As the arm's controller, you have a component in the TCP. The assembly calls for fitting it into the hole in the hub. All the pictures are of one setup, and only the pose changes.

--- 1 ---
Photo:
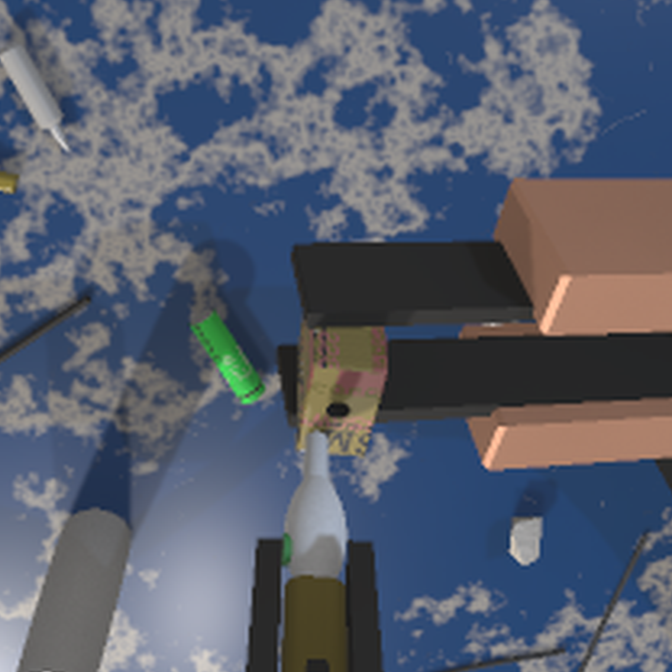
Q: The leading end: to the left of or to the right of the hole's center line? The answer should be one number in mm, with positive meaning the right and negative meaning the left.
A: -3.7
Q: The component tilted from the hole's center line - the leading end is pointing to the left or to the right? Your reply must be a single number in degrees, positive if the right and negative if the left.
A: 0.0
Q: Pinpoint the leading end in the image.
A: [316, 438]
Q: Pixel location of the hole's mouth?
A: [338, 410]
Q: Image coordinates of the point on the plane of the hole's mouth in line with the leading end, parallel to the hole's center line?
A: [316, 437]

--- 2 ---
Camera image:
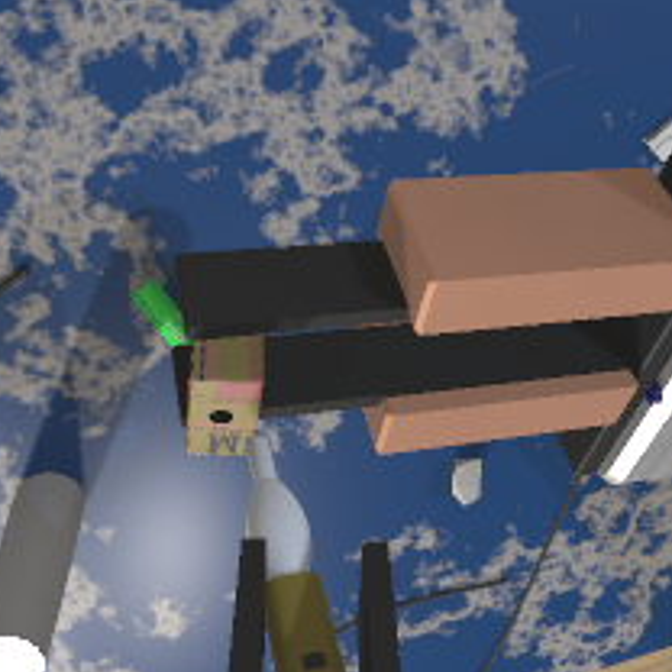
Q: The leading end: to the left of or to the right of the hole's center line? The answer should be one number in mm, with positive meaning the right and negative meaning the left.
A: 6.1
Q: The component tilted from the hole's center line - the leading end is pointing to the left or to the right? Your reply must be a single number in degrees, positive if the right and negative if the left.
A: -10.6
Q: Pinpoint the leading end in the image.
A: [256, 443]
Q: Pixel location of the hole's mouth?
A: [221, 416]
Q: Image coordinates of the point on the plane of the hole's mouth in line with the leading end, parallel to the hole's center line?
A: [257, 423]

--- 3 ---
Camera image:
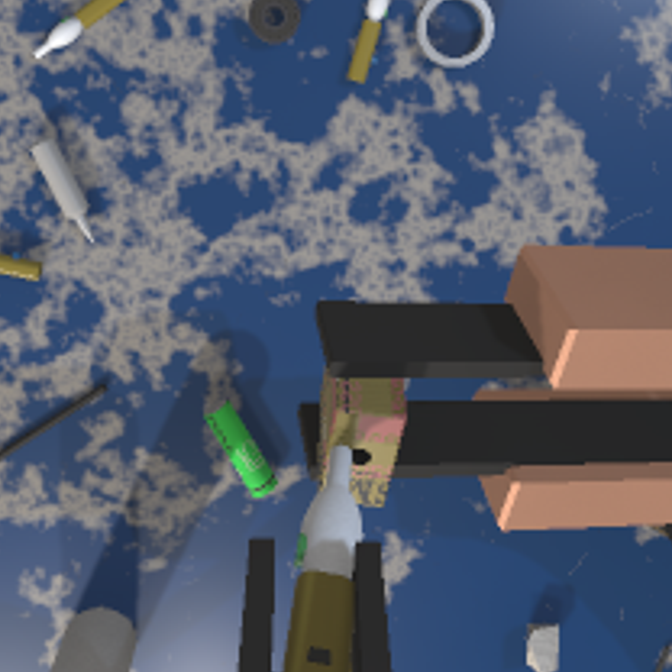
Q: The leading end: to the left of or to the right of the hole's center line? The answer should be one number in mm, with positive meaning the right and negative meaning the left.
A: -3.0
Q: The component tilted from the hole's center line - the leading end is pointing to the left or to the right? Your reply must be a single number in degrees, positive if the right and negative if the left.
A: 4.9
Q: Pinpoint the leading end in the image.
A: [341, 452]
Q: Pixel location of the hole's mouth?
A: [359, 457]
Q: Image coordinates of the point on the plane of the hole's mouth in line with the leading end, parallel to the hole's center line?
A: [341, 451]

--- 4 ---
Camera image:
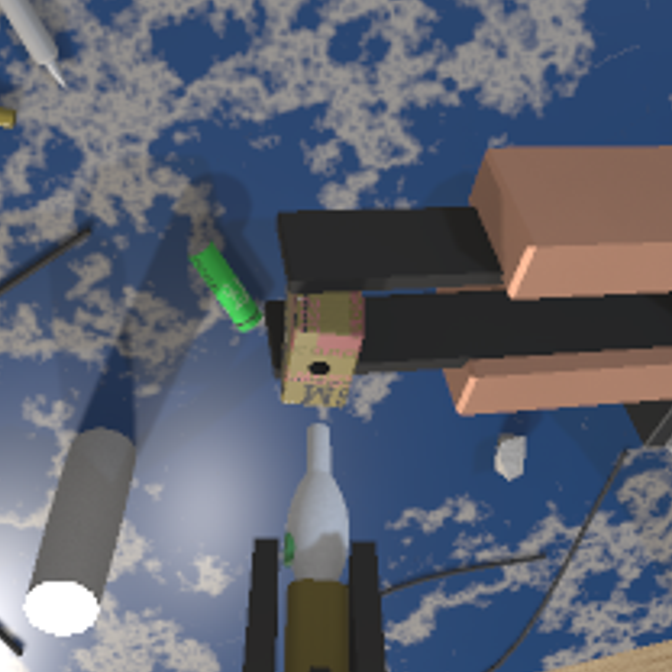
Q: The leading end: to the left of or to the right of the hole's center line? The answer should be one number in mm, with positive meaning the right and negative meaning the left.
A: 0.0
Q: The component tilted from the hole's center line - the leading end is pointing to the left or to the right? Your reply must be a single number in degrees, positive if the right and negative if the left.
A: 0.0
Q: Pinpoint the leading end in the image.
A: [318, 429]
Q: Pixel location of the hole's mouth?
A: [319, 368]
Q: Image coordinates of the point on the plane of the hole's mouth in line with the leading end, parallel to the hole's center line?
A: [319, 368]

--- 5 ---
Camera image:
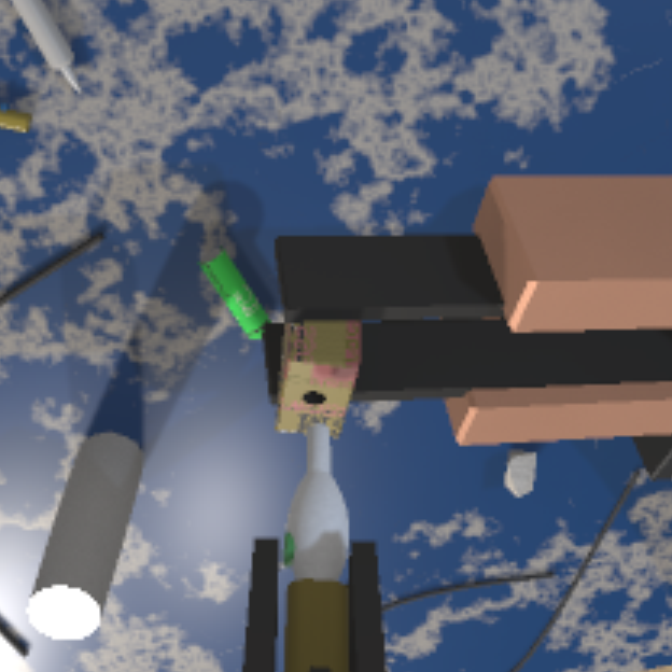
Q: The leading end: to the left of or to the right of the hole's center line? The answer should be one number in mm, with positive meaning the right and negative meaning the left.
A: 1.1
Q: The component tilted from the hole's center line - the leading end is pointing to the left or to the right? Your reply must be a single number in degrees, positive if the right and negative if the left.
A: -1.9
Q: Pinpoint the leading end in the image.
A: [318, 429]
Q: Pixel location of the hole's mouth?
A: [313, 398]
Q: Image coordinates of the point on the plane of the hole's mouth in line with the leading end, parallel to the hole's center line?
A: [320, 393]

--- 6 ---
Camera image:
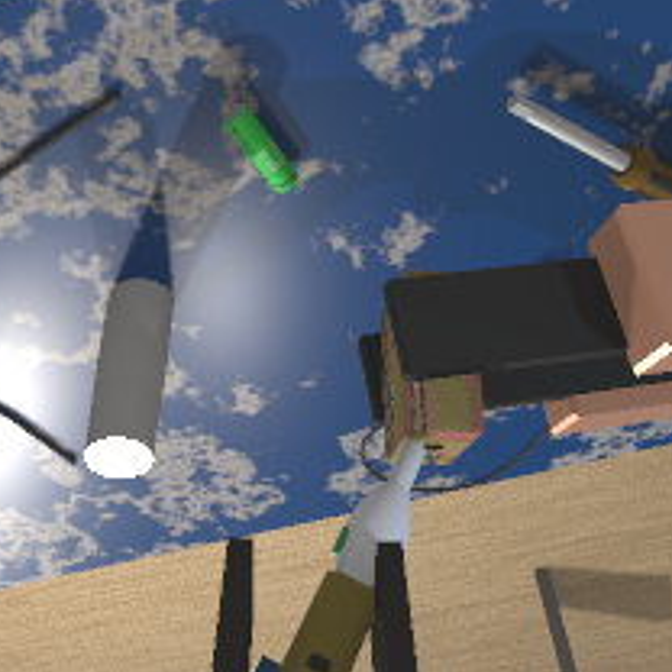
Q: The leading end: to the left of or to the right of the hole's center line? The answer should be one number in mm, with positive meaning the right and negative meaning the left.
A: -2.7
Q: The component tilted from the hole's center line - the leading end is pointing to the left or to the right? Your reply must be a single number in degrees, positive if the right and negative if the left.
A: 22.3
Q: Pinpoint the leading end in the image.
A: [415, 448]
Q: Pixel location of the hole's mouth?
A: [431, 447]
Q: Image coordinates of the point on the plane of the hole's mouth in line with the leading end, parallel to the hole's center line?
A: [414, 439]
